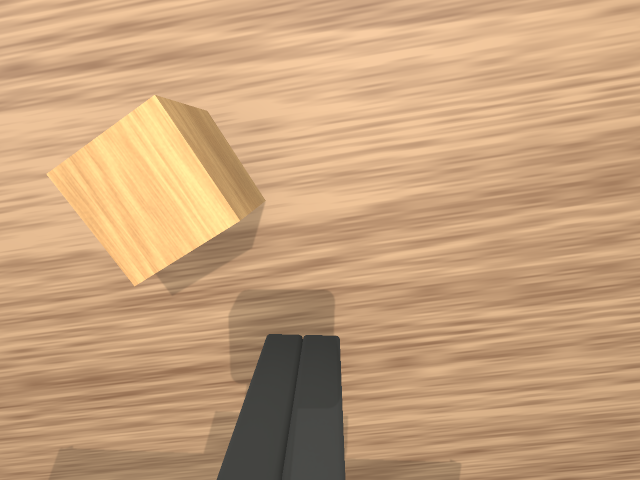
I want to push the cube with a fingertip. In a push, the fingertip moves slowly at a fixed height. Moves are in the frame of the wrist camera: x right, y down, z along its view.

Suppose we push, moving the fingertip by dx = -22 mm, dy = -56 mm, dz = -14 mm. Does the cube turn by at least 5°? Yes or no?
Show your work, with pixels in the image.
The push goes from (303, 346) to (237, 198).
In the image, it goes mostly up.
The center of mass is at (174, 189). Projected to the push's height, it's at (191, 185).
The push's line passes right of the center of mass.
Pushing up, right of the center of mass, turns it counterclockwise.
Answer: Yes

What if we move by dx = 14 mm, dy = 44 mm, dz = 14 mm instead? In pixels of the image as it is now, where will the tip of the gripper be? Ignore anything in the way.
(337, 438)
